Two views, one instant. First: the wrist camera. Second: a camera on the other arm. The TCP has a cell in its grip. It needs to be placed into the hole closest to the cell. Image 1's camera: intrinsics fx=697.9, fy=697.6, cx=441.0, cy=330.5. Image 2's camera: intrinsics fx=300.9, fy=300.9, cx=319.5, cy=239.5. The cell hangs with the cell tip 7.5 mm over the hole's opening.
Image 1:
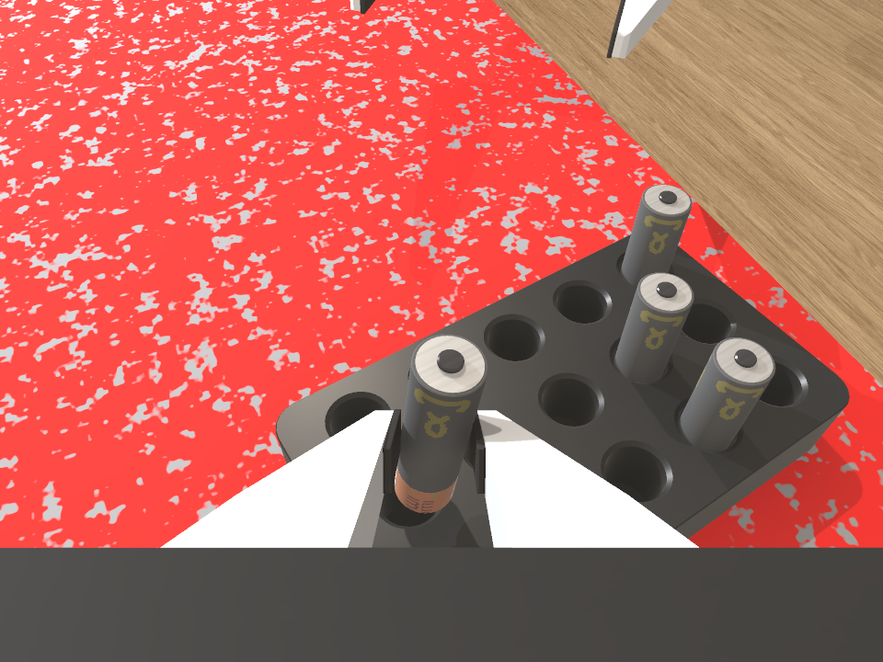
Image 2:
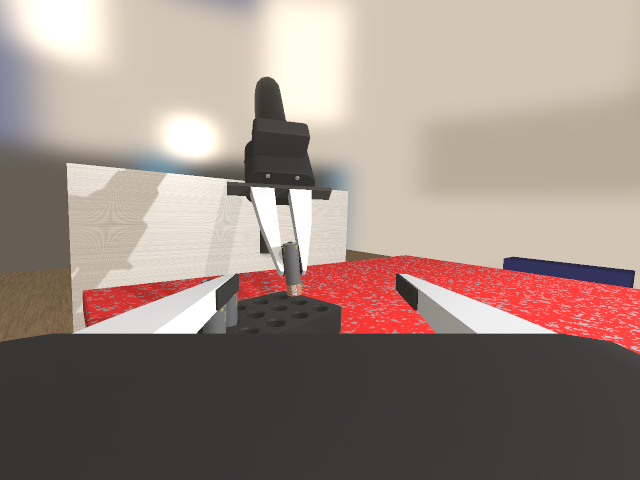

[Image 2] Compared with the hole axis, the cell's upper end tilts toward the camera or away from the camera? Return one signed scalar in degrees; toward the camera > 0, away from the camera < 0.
1
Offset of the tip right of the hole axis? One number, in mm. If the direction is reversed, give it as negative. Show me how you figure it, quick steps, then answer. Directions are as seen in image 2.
Tip at (294, 294), hole at (298, 302)
Gap along the axis ≈ 7.5 mm
Pushed straight in, it lands at (294, 302)
Its miss has a component of 4.3 px left
Scale that way ≈ 1.03 px/mm
Offset = 4.3 / 1.03 = 4.2 mm
So: -4.2
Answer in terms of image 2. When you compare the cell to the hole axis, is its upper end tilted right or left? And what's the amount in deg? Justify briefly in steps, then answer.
Tip at (294, 294)
50 mm back along its center line: (289, 243)
If it were straight, that would be at (295, 242)
The difference has a component of 6.0 px left
At about 1.06 px/mm, that's 6.0 / 1.06 = 5.7 mm
Its upper end leans asin(5.7 / 50) = 7° that way, so its tip points right
So: left, 7°
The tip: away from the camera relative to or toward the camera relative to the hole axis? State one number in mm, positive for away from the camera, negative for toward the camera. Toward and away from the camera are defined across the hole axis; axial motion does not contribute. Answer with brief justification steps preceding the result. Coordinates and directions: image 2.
Image 2: tip at (294, 294), hole at (298, 302)
Image 1: tip at (424, 485), hole at (408, 494)
Let g be the gap along the axis, d the offset away from image 2's camera, and s the offset to the right in image 2
s ≈ -4.1 mm
In image 2 it looks 7.3 mm out along the axis: 0.96 g + 0.29 d = 7.3
In image 1 it looks 1.7 mm out along the axis: 0.44 g - 0.85 d + 0.28 s = 1.7
Solving: g = 7.5 mm, d = 0.5 mm
So: 0.5
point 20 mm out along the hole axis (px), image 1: (405, 454)
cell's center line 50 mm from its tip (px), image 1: (450, 363)
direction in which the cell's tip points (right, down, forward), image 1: [-0.11, 0.62, 0.77]
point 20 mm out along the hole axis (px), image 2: (299, 281)
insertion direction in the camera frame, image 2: [-0.03, 1.00, 0.09]
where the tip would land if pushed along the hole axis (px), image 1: (424, 499)
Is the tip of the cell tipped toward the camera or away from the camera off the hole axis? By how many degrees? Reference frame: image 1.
away, 1°
